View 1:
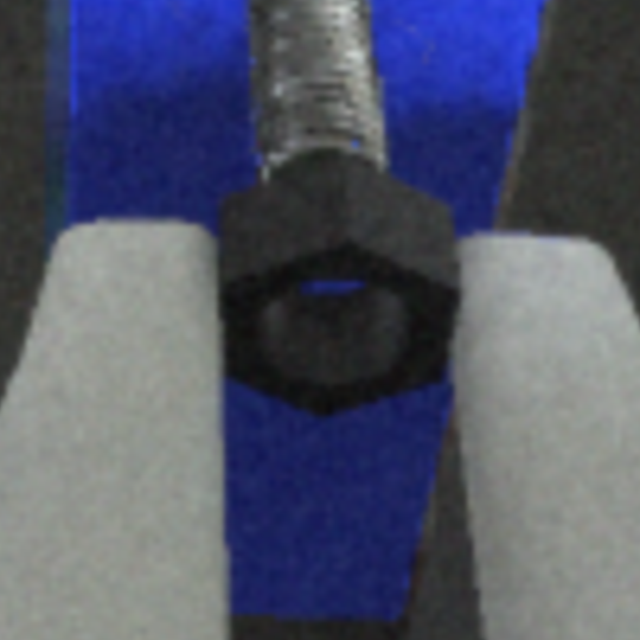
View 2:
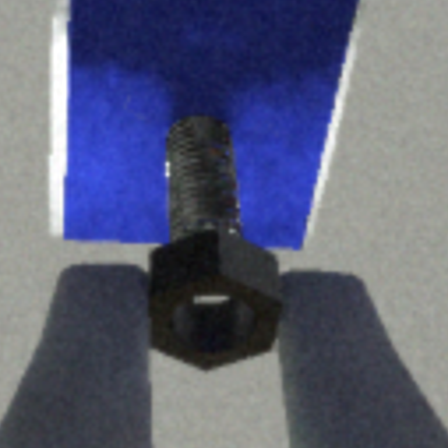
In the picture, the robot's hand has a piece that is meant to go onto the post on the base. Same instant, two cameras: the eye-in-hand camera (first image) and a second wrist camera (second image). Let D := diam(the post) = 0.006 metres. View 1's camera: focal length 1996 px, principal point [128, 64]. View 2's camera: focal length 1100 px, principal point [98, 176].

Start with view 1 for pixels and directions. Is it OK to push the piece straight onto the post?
Yes. It's lined up and straight, so push it straight on.
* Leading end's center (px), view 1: [327, 241]
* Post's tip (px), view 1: [324, 191]
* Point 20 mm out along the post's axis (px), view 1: [358, 588]
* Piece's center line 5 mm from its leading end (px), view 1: [335, 332]
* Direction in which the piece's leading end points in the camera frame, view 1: [0.01, -0.67, 0.74]
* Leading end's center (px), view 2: [209, 274]
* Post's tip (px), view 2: [206, 249]
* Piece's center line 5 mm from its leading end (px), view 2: [213, 323]
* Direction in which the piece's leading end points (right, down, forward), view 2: [0.01, -0.67, 0.74]
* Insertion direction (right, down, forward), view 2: [0.02, -0.67, 0.74]
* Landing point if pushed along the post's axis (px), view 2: [207, 247]
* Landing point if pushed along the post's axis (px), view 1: [323, 194]
